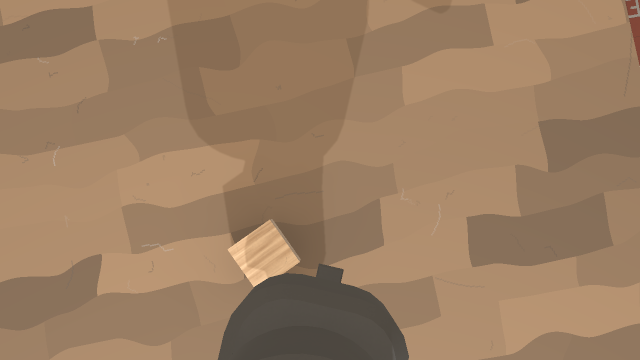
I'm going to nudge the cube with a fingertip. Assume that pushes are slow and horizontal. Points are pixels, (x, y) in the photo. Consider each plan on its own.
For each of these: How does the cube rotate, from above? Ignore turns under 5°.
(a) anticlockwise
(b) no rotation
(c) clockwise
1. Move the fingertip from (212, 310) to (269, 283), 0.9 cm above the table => a
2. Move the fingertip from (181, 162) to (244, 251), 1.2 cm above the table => a
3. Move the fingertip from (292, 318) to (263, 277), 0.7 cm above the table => c
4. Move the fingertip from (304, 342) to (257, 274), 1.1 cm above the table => c
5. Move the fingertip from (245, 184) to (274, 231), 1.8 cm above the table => c
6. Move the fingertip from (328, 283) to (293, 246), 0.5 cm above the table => a
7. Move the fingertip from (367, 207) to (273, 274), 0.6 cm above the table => c
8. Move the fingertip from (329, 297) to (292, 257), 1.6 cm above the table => a
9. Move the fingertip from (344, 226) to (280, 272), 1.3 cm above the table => c
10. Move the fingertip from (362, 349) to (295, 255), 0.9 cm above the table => a
